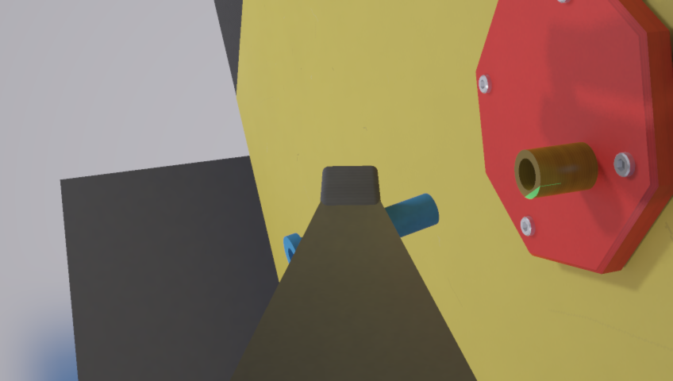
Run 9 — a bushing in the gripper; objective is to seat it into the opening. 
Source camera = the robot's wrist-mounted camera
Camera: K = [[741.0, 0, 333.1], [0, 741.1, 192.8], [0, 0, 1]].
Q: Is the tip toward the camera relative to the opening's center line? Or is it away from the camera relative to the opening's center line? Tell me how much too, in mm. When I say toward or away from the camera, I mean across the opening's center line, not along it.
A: 3 mm toward
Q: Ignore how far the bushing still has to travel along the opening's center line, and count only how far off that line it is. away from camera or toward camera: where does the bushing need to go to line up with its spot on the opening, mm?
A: away from camera, 3 mm
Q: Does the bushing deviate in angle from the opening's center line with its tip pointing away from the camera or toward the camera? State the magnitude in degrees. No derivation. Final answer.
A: 3° away
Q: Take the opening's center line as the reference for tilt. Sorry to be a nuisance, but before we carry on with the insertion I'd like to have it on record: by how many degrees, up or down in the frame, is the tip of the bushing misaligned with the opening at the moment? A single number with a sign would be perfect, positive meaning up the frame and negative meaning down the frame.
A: +10°
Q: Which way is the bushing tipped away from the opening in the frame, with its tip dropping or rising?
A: rising
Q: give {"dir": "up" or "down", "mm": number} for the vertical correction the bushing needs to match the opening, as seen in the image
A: {"dir": "up", "mm": 4}
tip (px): [430, 208]
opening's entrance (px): [527, 174]
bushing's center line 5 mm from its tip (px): [407, 217]
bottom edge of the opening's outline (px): [529, 190]
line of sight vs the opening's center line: 61°
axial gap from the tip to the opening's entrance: 22 mm
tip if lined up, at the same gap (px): [422, 189]
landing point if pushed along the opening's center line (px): [536, 192]
